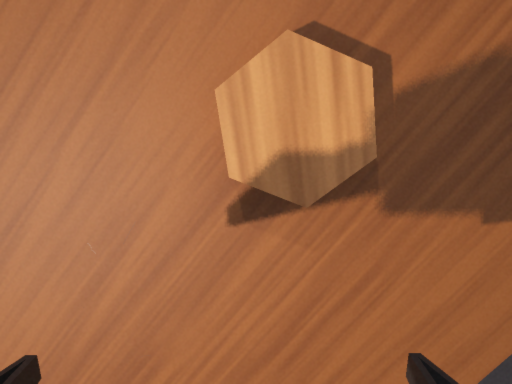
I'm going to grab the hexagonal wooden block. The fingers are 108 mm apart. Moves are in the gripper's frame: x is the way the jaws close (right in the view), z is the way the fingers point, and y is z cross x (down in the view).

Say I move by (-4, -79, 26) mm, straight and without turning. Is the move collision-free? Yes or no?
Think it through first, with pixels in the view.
Path of the gripper's tip: (223, 365) to (210, 87)
Height above the table: 77 mm to 51 mm
Nothing is in the way.
Answer: Yes
